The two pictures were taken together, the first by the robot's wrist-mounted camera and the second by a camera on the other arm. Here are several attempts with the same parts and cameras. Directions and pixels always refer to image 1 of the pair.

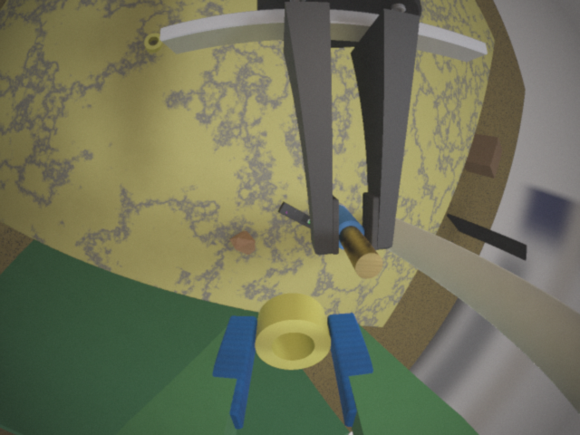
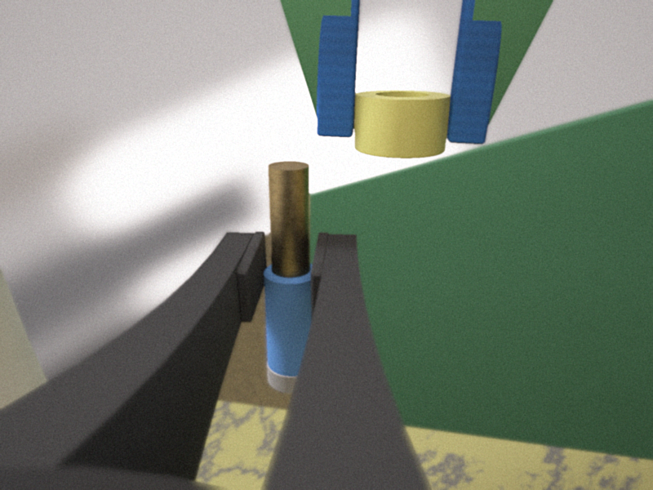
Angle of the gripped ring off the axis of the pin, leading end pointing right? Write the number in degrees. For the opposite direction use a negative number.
0
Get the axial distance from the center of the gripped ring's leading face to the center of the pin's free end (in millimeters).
0.2 mm

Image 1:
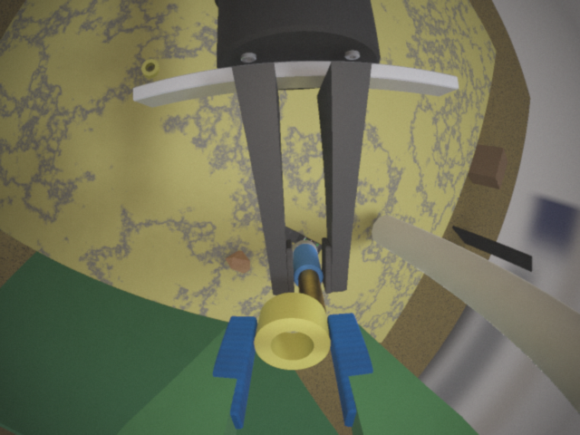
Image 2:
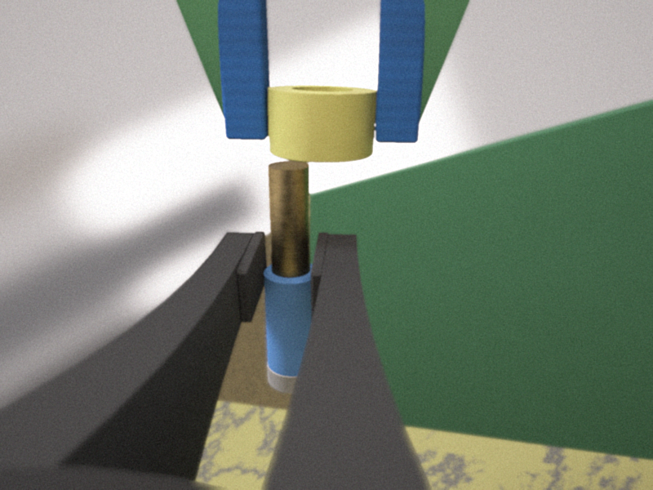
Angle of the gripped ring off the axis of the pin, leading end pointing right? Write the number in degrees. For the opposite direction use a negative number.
1
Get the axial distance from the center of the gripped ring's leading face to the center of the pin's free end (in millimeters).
2.8 mm

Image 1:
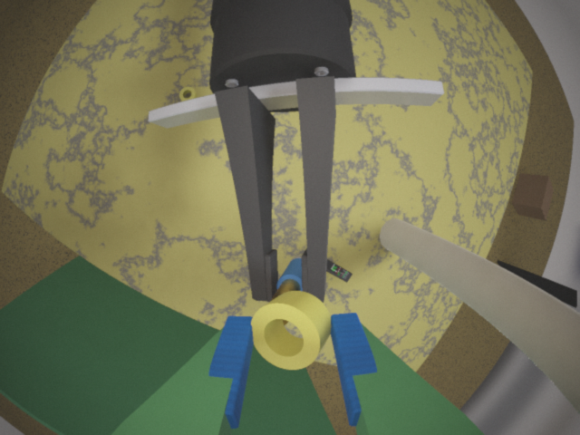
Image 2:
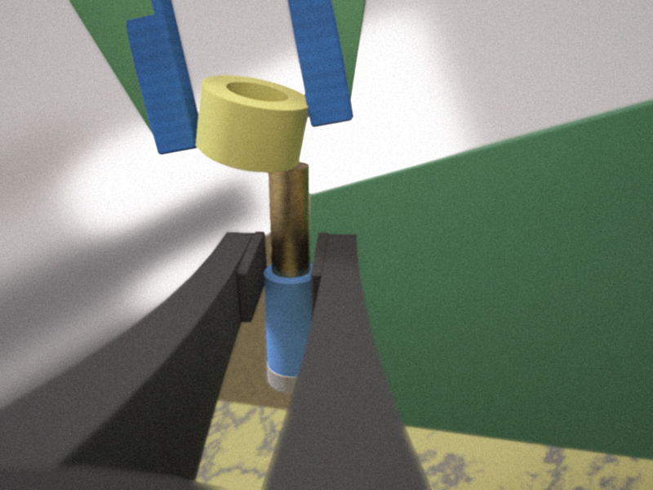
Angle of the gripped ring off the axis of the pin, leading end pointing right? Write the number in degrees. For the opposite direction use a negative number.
14
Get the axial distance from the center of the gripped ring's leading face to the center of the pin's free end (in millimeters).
2.7 mm

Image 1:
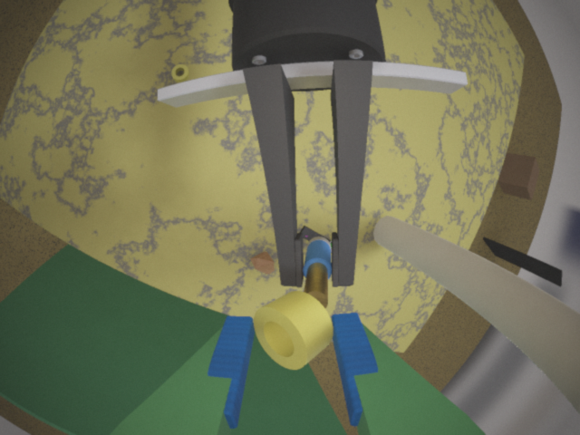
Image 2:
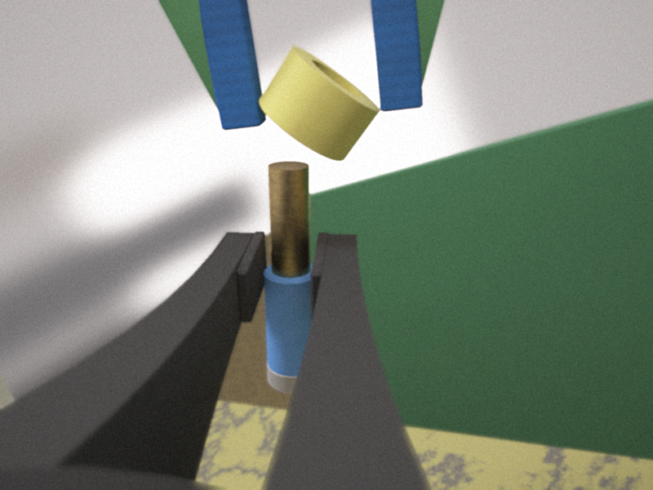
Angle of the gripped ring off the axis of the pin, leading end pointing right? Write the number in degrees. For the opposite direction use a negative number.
35
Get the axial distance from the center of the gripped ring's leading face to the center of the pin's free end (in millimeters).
6.8 mm
